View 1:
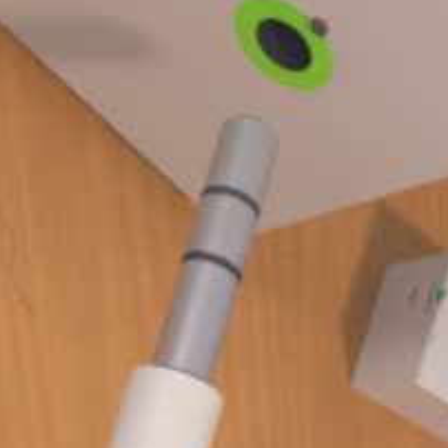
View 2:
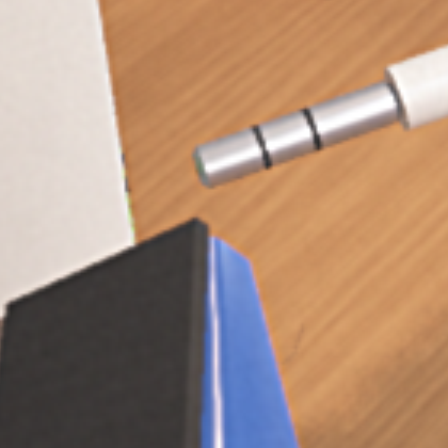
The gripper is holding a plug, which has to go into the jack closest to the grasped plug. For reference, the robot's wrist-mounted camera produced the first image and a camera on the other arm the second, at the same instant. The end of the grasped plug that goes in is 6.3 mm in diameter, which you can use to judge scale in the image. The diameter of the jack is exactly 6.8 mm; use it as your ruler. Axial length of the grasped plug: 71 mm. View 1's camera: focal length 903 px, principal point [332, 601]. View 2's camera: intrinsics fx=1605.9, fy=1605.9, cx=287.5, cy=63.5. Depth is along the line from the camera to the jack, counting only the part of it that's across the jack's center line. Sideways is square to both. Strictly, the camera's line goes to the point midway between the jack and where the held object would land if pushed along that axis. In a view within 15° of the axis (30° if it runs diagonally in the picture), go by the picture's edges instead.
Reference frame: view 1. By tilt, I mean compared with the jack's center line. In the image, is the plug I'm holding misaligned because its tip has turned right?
No
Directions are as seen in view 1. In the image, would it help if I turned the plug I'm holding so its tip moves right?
Yes
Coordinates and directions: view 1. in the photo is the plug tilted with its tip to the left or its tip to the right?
left
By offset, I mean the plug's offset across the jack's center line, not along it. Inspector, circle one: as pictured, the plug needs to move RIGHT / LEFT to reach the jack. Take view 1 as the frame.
Left
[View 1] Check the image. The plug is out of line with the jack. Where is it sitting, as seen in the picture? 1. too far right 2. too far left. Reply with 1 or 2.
1
